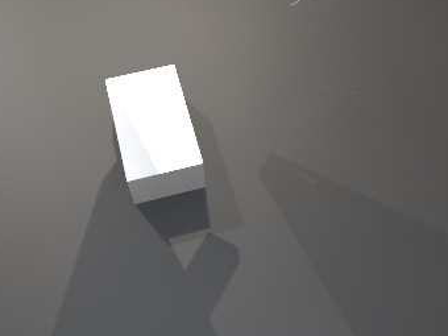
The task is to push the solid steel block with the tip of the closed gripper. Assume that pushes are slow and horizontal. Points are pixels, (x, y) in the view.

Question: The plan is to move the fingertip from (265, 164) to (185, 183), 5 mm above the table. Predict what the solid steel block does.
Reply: It slides, and turns clockwise by about 20° (seen from above).
